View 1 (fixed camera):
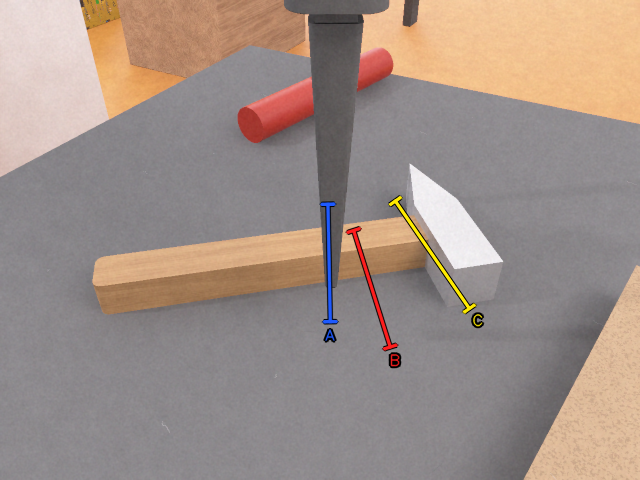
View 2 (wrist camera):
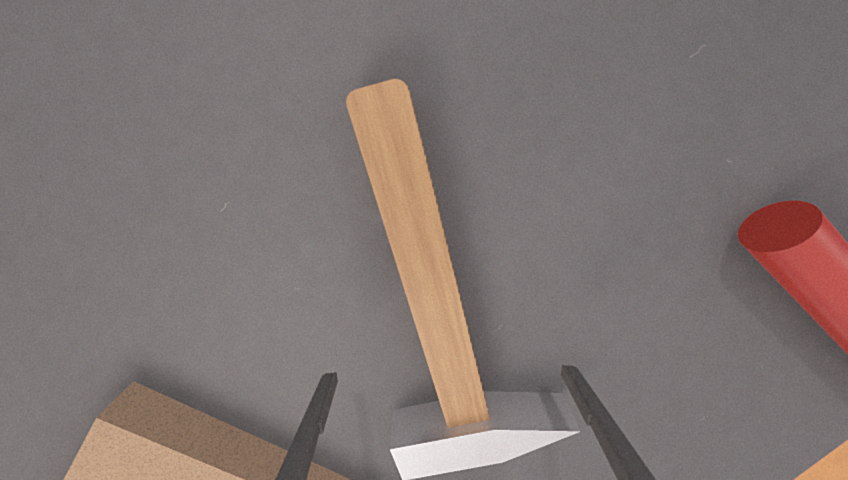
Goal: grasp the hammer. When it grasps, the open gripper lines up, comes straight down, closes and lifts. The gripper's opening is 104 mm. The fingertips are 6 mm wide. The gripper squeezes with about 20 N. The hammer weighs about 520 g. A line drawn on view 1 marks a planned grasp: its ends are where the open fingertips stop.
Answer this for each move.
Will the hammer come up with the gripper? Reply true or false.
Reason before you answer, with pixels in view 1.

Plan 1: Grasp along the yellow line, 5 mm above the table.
Open fingertips: (395, 201) and (469, 308)
Way in: clear.
The fingers overlap it by 22 mm from their tips.
Width at the pads: 59 mm
Once gripped, the pads press on it about 10° from head-on.
Weight: about 520 g
Center of mass: (426, 239), 5 mm horizontally from the middle of where it's gripped
The pads can hold that.
Answer: true
